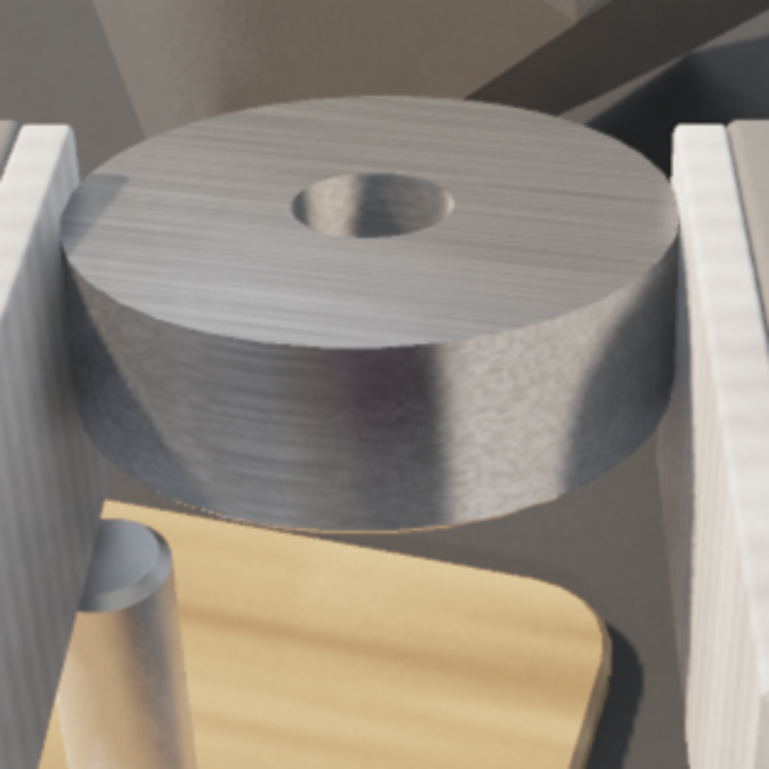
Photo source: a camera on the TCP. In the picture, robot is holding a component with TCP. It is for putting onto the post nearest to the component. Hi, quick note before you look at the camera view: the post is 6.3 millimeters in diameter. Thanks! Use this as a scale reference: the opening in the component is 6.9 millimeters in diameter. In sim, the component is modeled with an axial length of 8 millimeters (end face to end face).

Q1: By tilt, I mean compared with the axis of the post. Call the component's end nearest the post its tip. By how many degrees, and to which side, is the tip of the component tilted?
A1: 2° to the left

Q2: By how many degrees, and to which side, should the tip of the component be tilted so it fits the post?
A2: 2° to the right

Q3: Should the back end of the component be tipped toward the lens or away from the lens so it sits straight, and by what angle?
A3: Toward the lens, 9°

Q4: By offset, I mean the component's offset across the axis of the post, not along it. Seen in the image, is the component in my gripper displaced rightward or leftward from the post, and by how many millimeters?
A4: Rightward, 13 mm

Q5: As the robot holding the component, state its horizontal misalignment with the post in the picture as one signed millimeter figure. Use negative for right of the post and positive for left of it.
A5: -13 mm

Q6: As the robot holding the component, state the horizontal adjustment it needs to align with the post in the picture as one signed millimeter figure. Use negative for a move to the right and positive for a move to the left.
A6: +13 mm
